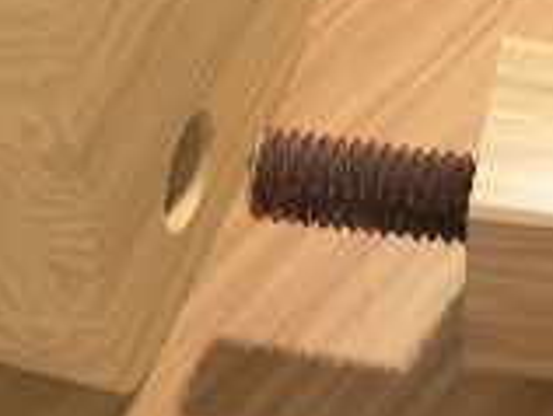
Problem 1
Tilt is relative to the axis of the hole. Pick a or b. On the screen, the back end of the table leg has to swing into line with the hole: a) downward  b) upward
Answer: a

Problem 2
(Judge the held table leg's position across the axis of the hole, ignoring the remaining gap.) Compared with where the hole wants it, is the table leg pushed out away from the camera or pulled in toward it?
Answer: Pulled in

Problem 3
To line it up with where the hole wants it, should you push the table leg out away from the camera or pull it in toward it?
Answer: Push out

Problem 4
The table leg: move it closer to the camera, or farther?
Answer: Farther

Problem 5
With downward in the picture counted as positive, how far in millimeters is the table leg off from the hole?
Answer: -1.3 mm

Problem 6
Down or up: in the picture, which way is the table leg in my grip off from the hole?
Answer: up
